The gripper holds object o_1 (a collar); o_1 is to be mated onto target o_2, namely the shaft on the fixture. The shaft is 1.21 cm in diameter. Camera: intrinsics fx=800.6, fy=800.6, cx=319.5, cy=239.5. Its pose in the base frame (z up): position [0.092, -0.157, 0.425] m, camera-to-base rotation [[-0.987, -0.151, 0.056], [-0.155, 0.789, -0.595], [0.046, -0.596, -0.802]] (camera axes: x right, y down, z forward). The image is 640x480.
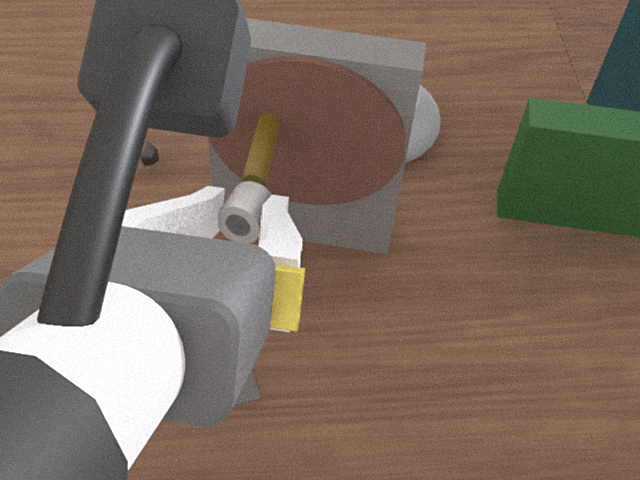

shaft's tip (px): [253, 181]
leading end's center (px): [254, 199]
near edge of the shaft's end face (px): [255, 175]
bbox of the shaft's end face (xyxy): [243, 174, 263, 188]
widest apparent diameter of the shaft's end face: 20 px
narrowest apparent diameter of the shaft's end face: 13 px
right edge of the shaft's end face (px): [263, 184]
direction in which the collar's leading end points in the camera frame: [0.32, -0.61, 0.73]
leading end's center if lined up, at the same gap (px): [249, 196]
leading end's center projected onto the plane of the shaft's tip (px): [258, 185]

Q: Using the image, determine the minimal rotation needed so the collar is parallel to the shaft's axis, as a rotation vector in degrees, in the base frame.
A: [-12, 0, 10]

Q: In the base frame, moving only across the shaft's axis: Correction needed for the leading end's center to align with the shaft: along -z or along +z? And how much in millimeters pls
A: +z, 2 mm

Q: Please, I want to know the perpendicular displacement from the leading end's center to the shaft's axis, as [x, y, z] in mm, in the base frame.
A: [2.7, 0.0, 2.1]

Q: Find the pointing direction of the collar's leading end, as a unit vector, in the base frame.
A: [-0.18, -0.96, -0.20]

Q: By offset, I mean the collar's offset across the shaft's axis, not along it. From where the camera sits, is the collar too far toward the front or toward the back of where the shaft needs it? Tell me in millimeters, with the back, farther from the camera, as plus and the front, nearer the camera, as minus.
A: +2 mm

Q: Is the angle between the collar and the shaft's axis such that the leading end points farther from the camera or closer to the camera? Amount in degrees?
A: farther, 10°

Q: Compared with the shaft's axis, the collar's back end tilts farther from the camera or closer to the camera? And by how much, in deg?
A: closer, 10°

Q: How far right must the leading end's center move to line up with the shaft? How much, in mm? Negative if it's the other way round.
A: -3

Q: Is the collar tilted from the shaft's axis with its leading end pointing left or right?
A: right

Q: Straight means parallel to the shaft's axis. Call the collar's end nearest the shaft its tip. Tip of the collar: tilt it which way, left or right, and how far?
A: 12° to the left
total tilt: 16°
